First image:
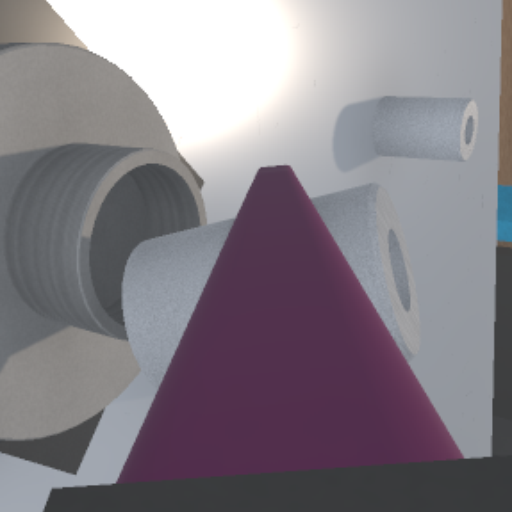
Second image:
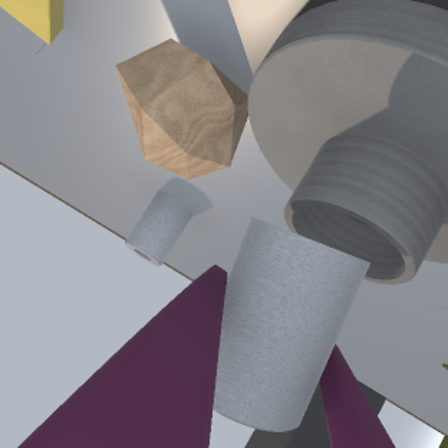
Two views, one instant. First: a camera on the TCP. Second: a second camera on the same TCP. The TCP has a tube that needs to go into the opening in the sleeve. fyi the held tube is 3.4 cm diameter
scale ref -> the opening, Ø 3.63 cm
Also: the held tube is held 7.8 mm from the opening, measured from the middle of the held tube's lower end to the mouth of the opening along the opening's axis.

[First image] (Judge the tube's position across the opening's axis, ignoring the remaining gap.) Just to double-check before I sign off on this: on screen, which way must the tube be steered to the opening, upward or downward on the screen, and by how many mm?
Upward, 14 mm
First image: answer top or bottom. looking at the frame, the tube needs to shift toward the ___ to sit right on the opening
top
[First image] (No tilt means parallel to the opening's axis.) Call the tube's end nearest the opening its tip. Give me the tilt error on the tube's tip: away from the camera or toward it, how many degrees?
Toward the camera, 7°
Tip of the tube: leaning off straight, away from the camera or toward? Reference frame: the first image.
Toward
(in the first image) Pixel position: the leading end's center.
[167, 317]
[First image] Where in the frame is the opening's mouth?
[150, 247]
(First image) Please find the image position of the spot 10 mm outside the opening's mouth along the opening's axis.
[186, 253]
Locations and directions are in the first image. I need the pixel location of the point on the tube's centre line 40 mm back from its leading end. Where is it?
[348, 280]
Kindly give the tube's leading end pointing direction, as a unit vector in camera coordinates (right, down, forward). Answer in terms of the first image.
[-0.91, 0.19, 0.37]
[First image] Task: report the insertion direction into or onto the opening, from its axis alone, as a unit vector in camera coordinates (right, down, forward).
[-0.84, -0.17, 0.52]
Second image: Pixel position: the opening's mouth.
[346, 245]
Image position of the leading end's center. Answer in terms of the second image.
[310, 239]
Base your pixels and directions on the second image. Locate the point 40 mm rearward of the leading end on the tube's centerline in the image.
[257, 371]
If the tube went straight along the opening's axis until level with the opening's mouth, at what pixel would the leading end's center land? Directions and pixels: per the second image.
[324, 215]
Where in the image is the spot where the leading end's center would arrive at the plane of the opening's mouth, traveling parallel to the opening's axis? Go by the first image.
[140, 310]
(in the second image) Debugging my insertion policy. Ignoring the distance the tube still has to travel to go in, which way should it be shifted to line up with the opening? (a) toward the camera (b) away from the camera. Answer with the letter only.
b
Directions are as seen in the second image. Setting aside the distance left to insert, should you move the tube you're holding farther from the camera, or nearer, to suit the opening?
Farther
